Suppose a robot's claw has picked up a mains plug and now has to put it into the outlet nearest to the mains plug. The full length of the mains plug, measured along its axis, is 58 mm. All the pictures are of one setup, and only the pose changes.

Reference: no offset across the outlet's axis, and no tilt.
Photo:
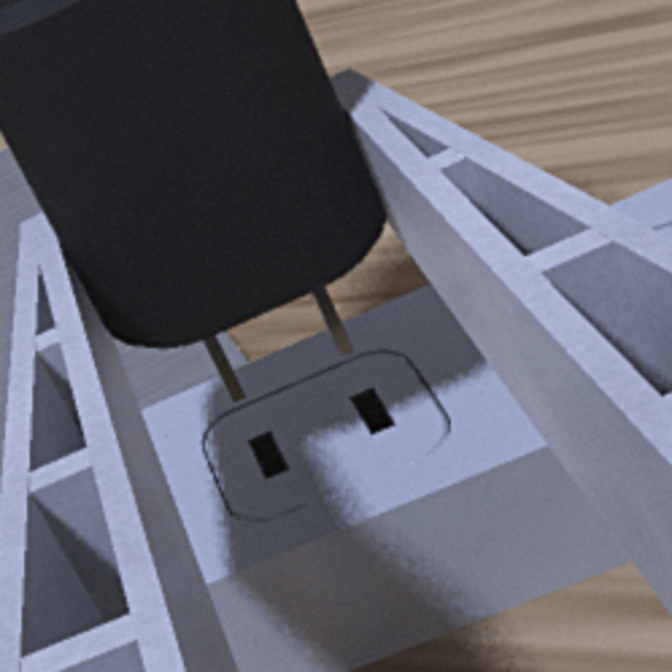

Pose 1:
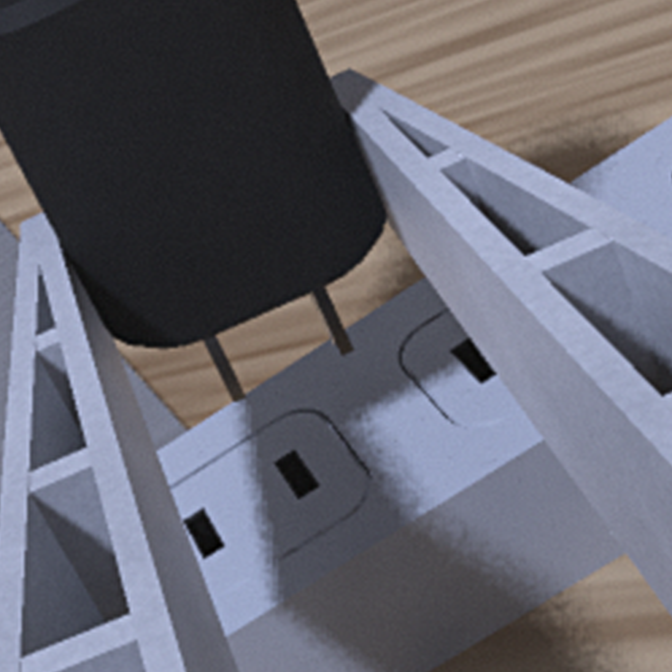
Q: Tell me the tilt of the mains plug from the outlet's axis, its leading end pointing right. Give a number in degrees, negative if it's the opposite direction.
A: -8
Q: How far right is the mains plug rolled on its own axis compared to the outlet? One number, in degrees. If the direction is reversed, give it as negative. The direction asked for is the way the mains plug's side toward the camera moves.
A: -6
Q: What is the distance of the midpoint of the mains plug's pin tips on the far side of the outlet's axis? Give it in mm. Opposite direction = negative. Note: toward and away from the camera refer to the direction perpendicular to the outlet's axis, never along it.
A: 1.3
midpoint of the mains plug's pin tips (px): [286, 364]
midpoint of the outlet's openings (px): [249, 503]
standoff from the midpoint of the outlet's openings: 12.4 mm

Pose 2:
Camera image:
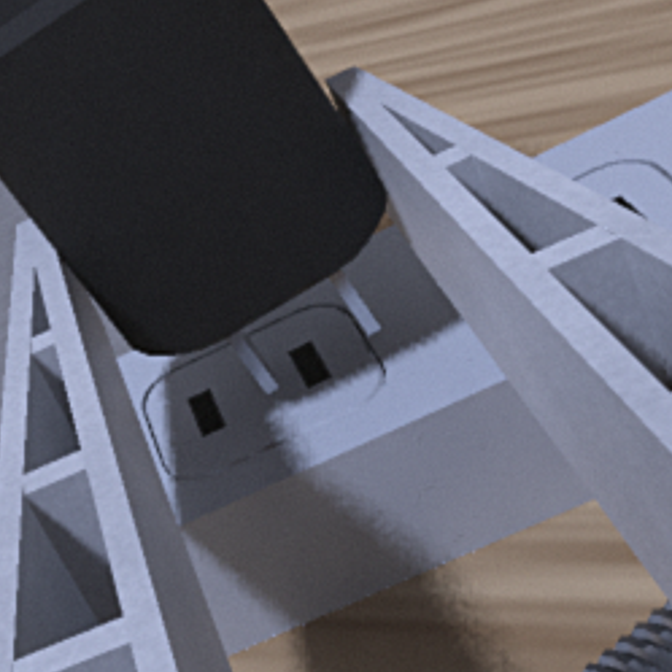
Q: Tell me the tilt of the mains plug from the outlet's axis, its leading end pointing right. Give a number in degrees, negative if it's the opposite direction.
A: 6
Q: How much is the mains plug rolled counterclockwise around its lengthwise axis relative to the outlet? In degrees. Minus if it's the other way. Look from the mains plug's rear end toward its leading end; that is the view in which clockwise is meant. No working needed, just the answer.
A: 0
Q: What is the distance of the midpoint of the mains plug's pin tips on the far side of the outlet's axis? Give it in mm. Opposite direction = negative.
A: 0.2
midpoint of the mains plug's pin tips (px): [316, 349]
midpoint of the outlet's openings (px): [257, 388]
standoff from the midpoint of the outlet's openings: 1.3 mm

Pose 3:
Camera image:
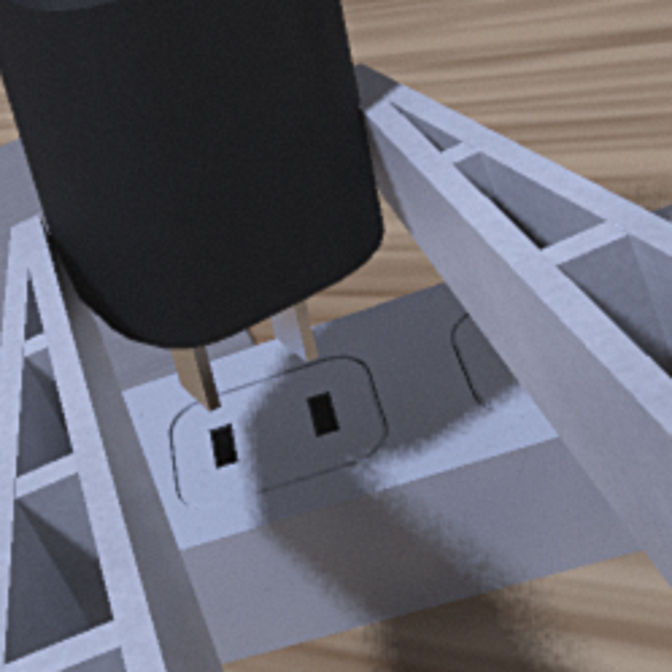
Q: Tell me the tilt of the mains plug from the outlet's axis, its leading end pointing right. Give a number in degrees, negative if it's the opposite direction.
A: -10
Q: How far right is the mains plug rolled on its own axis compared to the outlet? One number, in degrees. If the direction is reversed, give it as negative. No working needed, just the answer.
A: 26
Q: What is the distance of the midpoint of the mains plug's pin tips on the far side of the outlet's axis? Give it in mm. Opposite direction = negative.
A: -10.6
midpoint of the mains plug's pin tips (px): [249, 373]
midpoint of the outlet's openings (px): [272, 429]
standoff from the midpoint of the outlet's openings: 16.8 mm
